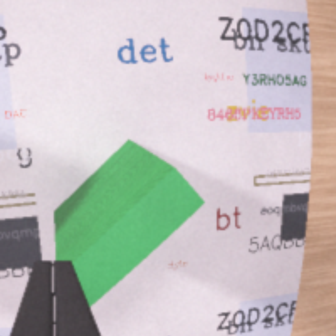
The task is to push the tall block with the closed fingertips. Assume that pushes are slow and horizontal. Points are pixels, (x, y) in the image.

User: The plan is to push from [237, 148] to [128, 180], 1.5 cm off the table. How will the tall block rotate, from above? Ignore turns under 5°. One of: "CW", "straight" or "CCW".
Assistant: CCW
